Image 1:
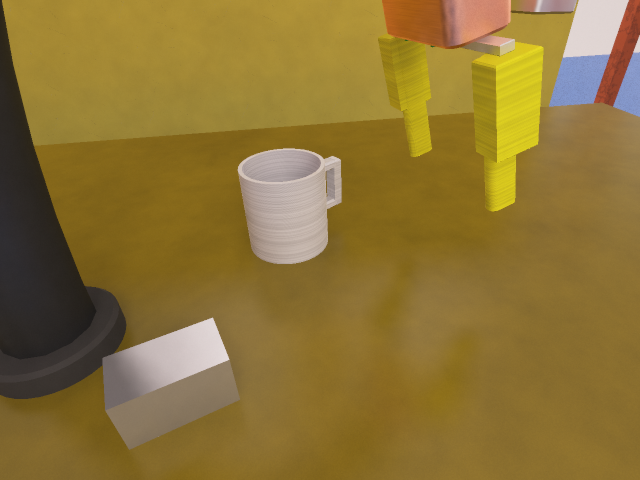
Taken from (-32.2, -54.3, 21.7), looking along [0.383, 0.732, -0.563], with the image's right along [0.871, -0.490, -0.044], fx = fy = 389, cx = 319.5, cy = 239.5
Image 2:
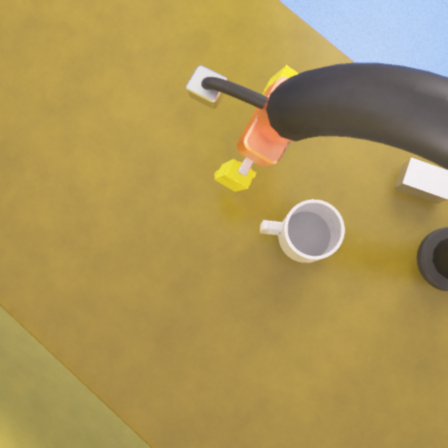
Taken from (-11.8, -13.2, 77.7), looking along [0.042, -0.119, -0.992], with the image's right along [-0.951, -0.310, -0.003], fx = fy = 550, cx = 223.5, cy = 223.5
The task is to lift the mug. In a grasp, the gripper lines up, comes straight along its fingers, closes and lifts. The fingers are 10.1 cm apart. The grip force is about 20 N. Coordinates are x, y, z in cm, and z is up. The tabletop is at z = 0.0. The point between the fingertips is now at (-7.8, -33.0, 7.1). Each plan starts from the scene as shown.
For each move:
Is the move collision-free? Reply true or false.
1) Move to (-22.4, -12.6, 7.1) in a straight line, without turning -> false
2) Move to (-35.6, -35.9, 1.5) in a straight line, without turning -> false
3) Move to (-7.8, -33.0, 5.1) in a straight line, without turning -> true
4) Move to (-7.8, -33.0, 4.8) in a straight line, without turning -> true
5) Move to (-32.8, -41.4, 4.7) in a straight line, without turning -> true
